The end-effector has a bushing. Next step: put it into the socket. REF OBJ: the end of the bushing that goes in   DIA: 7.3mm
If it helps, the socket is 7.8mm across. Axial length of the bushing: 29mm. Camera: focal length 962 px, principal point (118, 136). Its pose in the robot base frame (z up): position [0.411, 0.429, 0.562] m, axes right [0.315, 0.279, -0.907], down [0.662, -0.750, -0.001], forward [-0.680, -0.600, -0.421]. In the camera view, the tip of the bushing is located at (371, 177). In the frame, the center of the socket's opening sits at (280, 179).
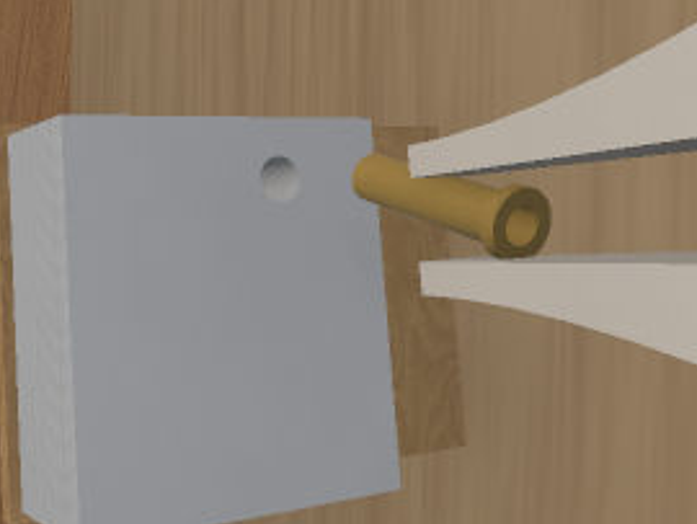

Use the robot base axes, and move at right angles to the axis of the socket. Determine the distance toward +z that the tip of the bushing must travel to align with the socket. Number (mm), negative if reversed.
3
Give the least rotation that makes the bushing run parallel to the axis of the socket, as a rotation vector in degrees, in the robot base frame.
[0, 0, 17]
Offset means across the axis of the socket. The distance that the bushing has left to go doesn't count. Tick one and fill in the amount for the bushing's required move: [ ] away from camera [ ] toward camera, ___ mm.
Toward camera, 3 mm
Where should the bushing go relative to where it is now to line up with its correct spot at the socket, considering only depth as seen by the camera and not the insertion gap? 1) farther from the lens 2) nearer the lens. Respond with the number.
2
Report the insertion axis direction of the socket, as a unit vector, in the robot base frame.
[-0.66, -0.75, 0.00]
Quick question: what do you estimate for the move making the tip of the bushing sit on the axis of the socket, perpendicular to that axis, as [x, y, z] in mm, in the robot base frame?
[-1.0, 0.9, 3.4]
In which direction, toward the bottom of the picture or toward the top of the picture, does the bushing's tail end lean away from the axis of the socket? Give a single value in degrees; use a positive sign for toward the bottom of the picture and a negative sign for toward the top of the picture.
17
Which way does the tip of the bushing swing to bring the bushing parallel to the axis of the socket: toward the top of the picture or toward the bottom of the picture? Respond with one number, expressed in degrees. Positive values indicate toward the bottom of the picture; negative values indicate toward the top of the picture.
17
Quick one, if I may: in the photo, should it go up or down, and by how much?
Up, 2 mm
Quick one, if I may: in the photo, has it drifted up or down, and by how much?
Down, 2 mm
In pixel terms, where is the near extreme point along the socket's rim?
(260, 181)
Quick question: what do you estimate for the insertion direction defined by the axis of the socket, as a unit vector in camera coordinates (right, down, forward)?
[-0.42, 0.12, 0.90]
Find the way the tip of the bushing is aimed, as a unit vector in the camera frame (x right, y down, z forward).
[-0.41, -0.17, 0.90]
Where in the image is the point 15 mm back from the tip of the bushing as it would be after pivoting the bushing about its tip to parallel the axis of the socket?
(443, 167)
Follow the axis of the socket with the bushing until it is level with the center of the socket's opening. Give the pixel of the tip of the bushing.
(297, 186)
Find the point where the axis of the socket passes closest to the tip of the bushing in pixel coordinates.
(352, 168)
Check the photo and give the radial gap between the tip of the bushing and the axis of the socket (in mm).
4
